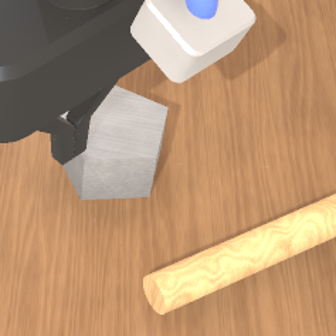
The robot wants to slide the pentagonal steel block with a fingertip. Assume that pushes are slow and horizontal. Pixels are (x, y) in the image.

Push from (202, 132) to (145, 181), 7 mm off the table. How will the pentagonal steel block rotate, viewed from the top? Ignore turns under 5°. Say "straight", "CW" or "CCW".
CW
